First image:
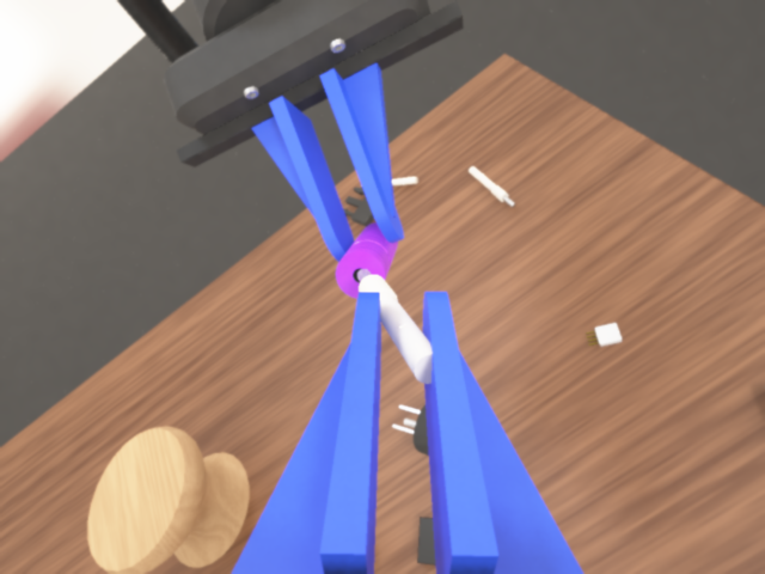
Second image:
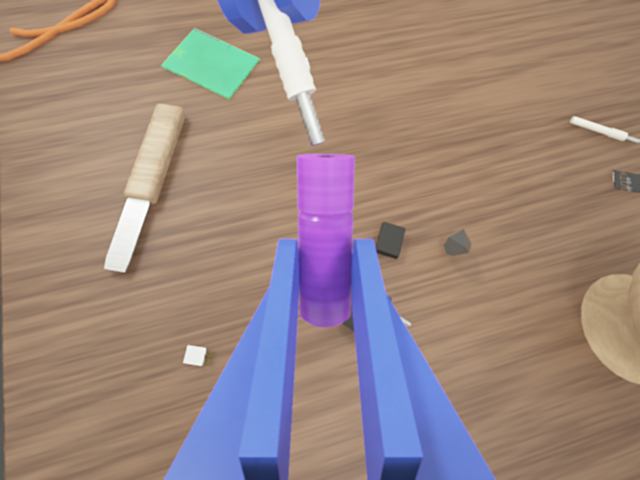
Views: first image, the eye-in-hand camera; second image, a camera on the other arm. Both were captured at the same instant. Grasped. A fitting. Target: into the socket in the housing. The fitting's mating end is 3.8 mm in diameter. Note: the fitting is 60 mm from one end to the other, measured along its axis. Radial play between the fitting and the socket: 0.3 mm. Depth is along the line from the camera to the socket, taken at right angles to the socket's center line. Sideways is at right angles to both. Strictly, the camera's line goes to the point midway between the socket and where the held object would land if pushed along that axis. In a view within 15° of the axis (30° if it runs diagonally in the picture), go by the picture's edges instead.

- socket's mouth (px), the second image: (325, 156)
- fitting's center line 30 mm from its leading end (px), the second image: (278, 25)
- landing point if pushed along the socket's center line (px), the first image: (365, 271)
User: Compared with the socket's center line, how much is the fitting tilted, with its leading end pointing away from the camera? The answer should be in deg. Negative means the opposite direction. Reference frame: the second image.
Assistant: -8
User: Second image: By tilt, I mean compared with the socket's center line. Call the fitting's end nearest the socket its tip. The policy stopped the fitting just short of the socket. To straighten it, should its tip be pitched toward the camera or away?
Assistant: Its tip should be pitched away from the camera.
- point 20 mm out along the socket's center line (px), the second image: (326, 73)
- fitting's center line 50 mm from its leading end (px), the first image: (413, 345)
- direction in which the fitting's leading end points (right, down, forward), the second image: [0.32, 0.94, 0.15]
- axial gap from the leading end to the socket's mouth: 3 mm
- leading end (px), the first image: (363, 274)
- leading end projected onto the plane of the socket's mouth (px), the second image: (318, 156)
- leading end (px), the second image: (318, 143)
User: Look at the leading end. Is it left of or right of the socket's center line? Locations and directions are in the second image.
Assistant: left
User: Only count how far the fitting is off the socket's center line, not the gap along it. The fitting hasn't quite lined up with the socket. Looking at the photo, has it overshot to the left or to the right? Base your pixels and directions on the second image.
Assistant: It has overshot to the left.
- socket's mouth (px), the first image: (360, 275)
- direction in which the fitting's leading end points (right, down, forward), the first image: [-0.24, -0.30, 0.92]
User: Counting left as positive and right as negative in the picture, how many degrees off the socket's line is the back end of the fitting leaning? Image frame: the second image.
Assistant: 19°
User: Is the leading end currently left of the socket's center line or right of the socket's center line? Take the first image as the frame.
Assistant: right
